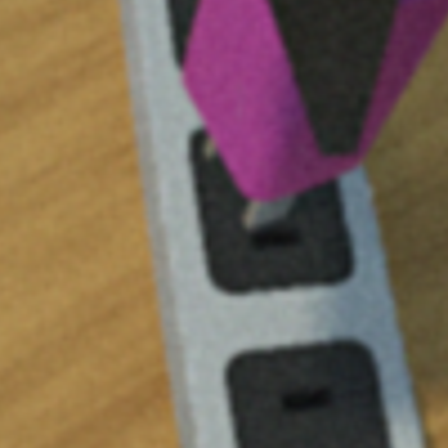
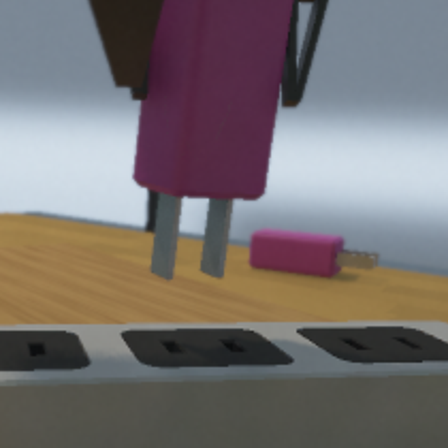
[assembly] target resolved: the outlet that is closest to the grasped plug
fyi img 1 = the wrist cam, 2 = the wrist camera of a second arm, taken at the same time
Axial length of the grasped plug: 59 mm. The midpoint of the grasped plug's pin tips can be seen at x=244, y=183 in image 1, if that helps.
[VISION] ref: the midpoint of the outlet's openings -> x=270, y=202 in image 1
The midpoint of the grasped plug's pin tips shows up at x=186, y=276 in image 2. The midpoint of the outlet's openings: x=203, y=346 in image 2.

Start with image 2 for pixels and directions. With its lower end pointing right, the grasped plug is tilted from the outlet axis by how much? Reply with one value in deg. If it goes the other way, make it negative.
-4

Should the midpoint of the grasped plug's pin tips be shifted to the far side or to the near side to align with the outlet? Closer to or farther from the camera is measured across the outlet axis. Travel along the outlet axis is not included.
Near side

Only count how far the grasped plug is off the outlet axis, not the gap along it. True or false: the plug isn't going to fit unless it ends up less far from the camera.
True

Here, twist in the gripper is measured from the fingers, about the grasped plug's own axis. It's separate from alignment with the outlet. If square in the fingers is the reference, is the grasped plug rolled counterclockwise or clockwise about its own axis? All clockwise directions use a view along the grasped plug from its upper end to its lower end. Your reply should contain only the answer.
Counterclockwise

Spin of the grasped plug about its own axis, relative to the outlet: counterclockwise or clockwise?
Counterclockwise

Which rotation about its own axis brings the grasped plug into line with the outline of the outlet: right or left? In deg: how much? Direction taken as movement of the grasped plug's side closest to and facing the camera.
18 degrees left

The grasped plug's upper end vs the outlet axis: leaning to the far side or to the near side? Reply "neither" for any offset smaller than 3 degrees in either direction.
neither

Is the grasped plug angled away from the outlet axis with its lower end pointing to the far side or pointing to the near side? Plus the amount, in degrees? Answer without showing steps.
1 degree to the far side
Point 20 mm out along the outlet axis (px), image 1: x=296, y=145
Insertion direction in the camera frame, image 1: [-0.22, 0.27, 0.94]
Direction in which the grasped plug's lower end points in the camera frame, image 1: [-0.25, 0.33, 0.91]
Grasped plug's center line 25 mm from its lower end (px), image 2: x=201, y=156
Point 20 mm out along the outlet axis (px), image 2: x=209, y=248
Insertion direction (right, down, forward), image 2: [-0.04, 0.99, 0.15]
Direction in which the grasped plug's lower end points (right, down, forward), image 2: [-0.10, 0.98, 0.18]
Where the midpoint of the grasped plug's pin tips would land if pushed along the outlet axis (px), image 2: x=183, y=336
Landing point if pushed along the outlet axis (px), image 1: x=231, y=218
